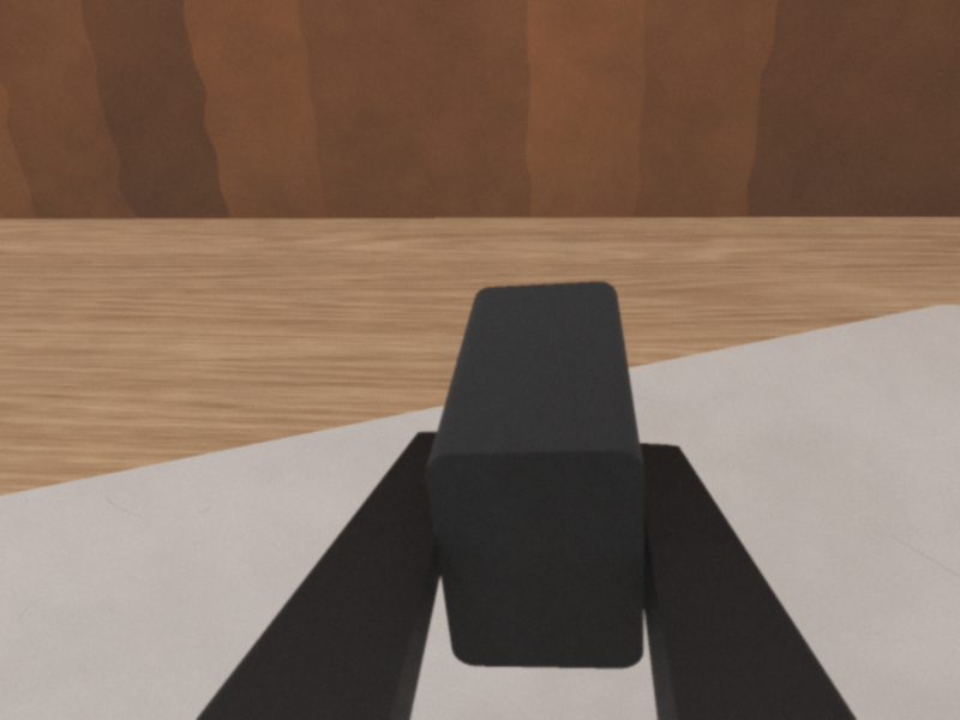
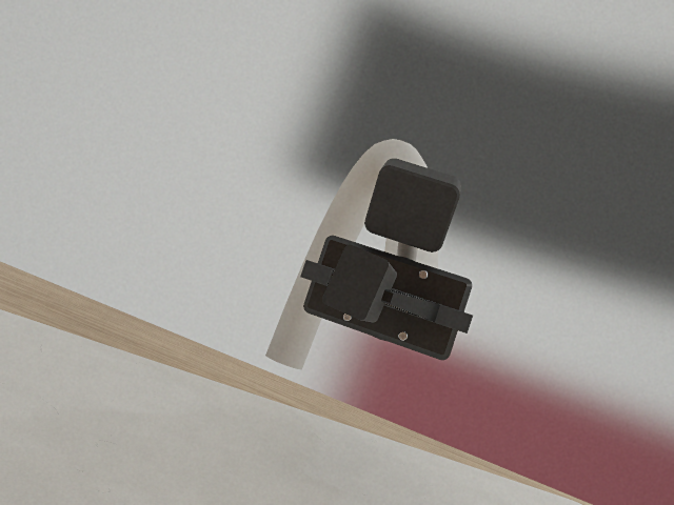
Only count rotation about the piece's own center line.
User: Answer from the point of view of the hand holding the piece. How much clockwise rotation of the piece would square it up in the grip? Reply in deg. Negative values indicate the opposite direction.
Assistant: 5.2
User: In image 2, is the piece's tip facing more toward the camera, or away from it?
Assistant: Toward
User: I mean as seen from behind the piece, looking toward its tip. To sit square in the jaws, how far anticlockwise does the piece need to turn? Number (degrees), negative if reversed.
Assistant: -5.2
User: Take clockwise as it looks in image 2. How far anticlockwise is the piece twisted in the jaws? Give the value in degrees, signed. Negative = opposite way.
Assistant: -5.2
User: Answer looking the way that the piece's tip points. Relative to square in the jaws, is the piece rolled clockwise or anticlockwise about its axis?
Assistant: Anticlockwise
